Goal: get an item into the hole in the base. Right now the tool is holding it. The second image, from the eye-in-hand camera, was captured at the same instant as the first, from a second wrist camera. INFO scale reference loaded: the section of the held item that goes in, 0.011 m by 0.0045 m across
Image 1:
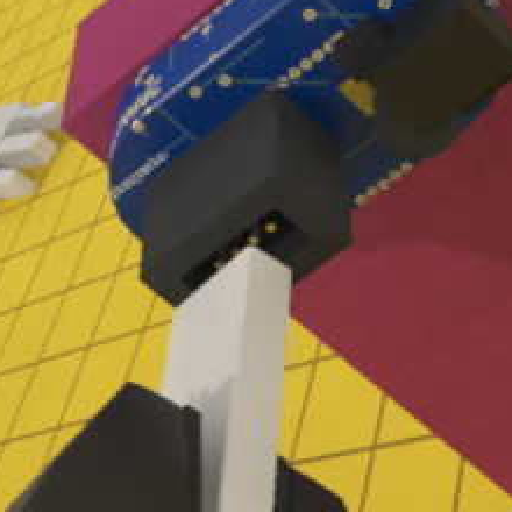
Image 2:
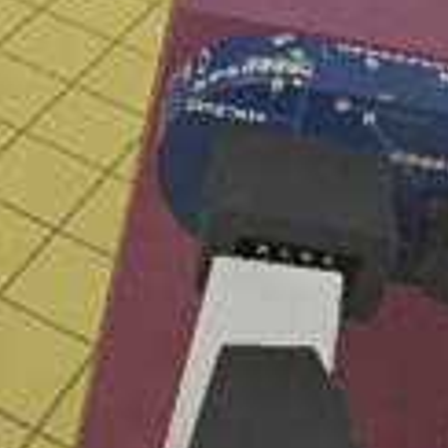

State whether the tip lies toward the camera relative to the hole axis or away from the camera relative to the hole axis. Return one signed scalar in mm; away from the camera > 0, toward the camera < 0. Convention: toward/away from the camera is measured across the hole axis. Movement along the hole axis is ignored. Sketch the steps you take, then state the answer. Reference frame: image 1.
Image 1: tip at [232, 289], hole at [245, 259]
Image 2: tip at [277, 283], hole at [295, 266]
Let g be the gap along the axis, d the offset away from image 1's camera, and s the offset to the right in image 1
s ≈ -1.1 mm
In image 1 it looks 2.4 mm out along the axis: 0.67 g + 0.74 d + 0.01 s = 2.4
In image 2 it looks -1.6 mm across the axis (right is positive): -0.83 d + 0.56 s = -1.6
Solving: g = 2.3 mm, d = 1.2 mm
Answer: 1.2

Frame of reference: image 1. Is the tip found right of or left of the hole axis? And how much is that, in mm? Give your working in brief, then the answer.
Tip at [232, 289], hole at [245, 259]
Gap along the axis ≈ 2.3 mm
Pushed straight in, it lands at [232, 269]
Its miss has a component of 13.4 px left
Scale that way ≈ 11.78 px/mm
Offset = 13.4 / 11.78 = 1.1 mm
Answer: 1.1 mm left

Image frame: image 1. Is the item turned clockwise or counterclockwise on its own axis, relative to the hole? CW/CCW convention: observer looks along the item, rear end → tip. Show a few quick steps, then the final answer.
Across its tip, its midline runs from [210, 276] to [253, 302]
Matched to the hole, that would run from [213, 274] to [250, 304]
So it's rolled about 9° counterclockwise
Answer: Counterclockwise

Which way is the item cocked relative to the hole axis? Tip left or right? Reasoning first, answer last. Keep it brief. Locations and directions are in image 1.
Tip at [232, 289]
10 mm back along its center line: [219, 391]
If it were straight, that would be at [232, 383]
The difference has a component of 13.3 px left
At about 12.95 px/mm, that's 13.3 / 12.95 = 1.0 mm
Its rear end leans asin(1.0 / 10) = 6° that way, so its tip points right
Answer: Right

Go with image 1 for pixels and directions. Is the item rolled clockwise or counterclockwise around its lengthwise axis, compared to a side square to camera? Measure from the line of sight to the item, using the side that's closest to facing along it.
Clockwise

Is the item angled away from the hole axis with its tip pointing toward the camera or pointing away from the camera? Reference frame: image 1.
Toward

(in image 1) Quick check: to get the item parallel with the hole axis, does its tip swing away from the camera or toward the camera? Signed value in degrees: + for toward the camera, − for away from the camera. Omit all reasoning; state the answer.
-5
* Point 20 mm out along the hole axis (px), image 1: [248, 455]
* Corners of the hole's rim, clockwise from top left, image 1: [178, 278], [275, 207], [313, 239], [216, 309]
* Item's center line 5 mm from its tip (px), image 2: [269, 324]
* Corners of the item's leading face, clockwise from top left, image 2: [215, 253], [342, 271], [339, 313], [213, 294]
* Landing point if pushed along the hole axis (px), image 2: [277, 264]

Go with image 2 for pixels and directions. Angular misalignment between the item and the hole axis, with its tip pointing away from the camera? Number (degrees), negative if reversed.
2
